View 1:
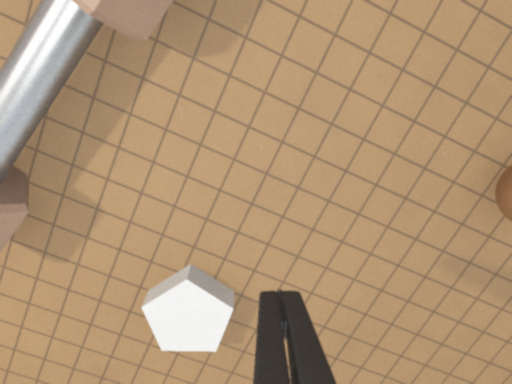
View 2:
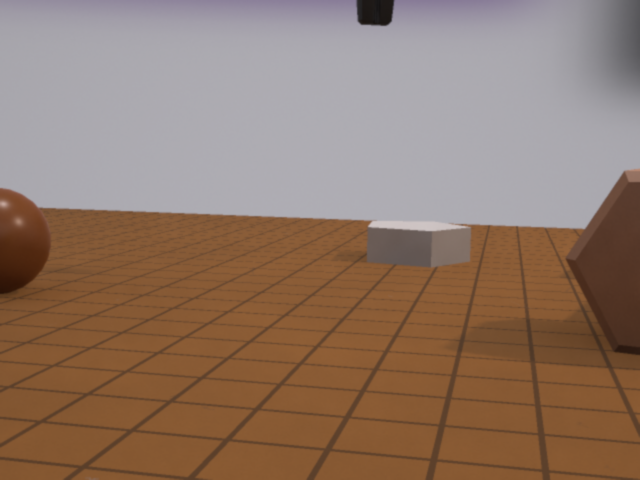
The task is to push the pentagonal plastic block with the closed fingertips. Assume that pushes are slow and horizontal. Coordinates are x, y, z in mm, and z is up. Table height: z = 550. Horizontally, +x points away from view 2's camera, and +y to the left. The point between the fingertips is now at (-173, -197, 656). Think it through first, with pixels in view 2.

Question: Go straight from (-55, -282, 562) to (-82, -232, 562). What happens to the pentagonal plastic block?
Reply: Center of mass: (414, 242)
Path: (511, 233) to (427, 236)
The line of the push goes through the center of mass.
That leaves almost no lever to turn it.
Answer: It slides along with almost no turn.
